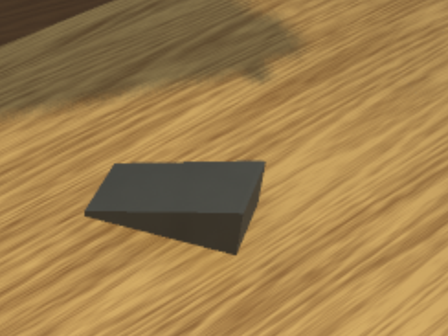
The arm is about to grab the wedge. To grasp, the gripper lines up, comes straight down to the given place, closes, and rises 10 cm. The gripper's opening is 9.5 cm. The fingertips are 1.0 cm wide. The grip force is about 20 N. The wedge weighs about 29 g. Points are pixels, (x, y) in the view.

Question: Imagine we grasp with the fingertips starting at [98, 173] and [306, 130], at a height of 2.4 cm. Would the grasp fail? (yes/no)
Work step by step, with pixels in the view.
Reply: Way in: clear.
Between the pads: nothing. They close 0.5 cm short of it.
Answer: yes
